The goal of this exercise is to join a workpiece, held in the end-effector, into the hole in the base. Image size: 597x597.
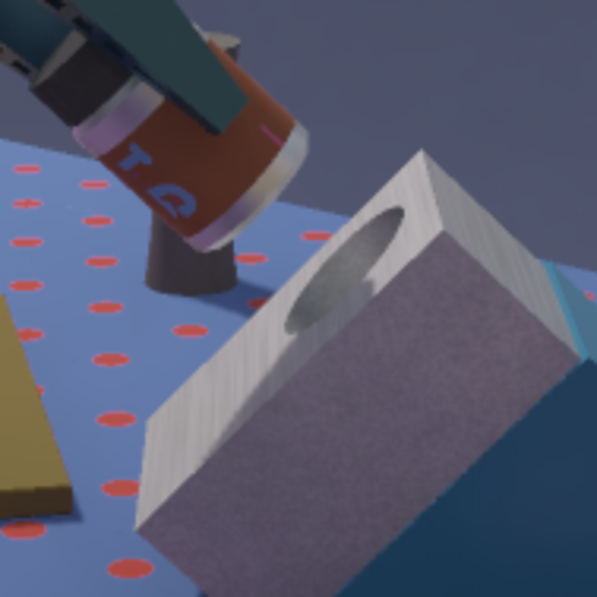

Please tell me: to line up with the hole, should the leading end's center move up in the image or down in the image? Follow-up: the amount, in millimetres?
up, 1.1 mm

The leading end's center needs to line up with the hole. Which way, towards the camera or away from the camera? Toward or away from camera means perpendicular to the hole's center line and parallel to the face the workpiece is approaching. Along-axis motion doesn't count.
away

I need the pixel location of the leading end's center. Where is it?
(257, 196)

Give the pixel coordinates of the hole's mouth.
(343, 269)

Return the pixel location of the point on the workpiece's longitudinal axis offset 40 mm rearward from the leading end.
(122, 69)

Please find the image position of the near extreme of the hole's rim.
(358, 283)

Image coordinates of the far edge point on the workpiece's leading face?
(247, 186)

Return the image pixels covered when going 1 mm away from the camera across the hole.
1.0

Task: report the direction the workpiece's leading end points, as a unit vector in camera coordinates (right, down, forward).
[0.71, 0.67, 0.20]

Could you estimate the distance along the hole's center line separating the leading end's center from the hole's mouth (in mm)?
27.3 mm
